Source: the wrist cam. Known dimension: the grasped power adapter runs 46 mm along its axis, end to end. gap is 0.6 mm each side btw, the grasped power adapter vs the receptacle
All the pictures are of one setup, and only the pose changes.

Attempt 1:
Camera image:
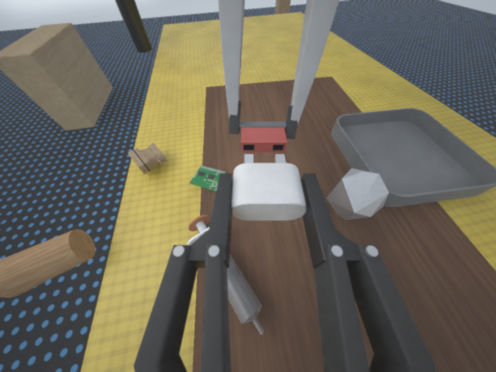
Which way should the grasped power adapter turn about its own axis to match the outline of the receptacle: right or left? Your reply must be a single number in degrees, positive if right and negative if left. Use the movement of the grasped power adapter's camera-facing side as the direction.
0
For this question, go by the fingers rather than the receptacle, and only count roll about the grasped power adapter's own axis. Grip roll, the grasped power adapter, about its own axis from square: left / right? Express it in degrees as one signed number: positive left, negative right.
0
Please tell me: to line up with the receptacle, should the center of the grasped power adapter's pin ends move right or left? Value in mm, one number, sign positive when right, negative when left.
0
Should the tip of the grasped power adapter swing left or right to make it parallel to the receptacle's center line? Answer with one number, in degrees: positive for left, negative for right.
0
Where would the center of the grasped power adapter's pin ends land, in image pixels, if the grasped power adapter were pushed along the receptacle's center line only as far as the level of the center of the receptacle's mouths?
(263,147)
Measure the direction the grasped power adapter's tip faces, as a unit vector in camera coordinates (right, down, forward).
[0.00, -0.81, 0.58]

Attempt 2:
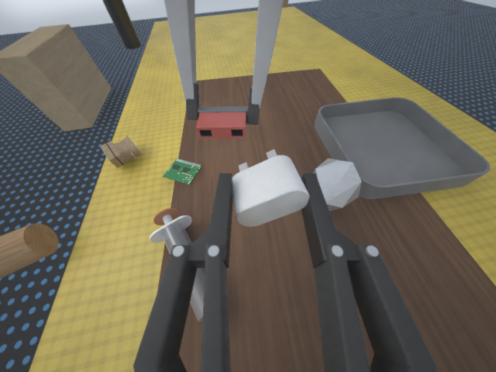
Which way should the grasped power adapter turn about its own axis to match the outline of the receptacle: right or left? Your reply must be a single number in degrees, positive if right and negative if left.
23
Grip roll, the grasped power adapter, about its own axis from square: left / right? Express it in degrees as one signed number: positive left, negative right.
24
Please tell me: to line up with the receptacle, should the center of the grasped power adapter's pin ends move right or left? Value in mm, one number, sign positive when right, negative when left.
-26
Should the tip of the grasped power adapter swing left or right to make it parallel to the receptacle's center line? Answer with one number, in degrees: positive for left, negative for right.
-8
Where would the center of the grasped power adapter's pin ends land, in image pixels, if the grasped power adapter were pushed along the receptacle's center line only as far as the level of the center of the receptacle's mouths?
(256,148)
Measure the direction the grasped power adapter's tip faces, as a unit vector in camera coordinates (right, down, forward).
[-0.16, -0.73, 0.67]

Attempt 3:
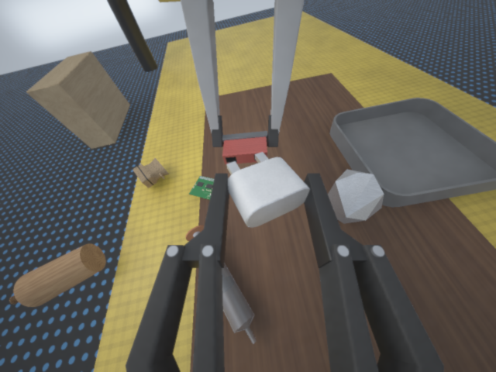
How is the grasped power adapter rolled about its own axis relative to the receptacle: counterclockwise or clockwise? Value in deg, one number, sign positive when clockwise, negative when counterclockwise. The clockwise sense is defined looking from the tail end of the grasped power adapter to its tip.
6
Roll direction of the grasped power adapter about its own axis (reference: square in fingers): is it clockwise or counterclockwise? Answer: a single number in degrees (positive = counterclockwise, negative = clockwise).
1
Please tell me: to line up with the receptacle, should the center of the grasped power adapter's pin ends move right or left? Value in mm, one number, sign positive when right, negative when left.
0
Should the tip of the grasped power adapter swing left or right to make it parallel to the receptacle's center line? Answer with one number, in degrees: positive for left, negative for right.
-26
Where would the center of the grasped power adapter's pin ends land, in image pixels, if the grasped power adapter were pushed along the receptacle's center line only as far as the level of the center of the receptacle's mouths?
(245,153)
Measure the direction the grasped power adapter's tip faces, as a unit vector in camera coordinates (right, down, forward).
[-0.44, -0.70, 0.56]

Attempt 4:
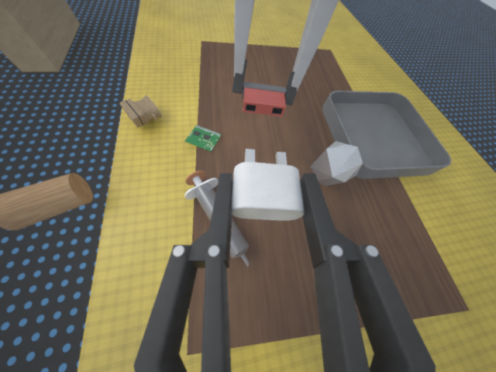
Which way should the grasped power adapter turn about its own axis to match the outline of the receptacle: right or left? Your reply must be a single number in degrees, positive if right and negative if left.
0
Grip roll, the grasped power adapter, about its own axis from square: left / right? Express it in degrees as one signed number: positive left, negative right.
-7
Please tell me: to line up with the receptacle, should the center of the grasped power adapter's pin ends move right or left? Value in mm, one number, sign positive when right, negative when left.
0
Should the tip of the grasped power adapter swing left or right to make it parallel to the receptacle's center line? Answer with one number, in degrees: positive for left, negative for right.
0
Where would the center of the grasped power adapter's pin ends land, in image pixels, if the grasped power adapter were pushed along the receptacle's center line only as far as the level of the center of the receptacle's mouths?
(263,109)
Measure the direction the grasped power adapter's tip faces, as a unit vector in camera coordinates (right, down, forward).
[0.02, -0.89, 0.46]
